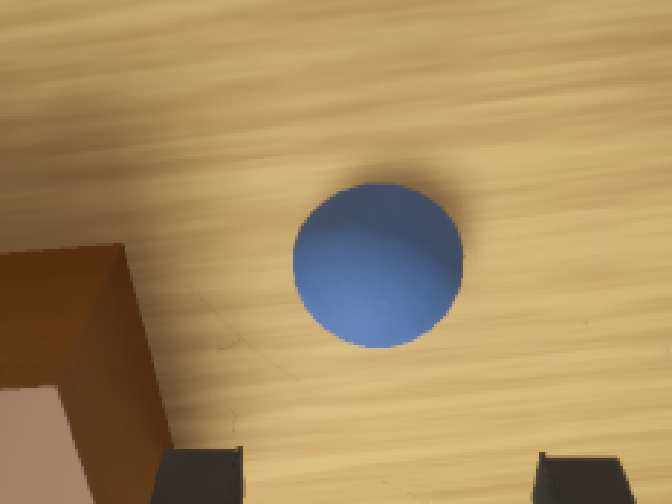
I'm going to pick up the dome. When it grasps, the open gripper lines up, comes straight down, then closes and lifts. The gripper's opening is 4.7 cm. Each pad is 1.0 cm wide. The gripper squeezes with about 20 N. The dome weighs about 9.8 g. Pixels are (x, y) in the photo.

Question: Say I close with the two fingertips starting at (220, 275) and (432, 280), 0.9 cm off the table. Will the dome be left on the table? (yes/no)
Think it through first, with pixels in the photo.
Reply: Way in: a finger hits the dome at (435, 303).
Answer: yes
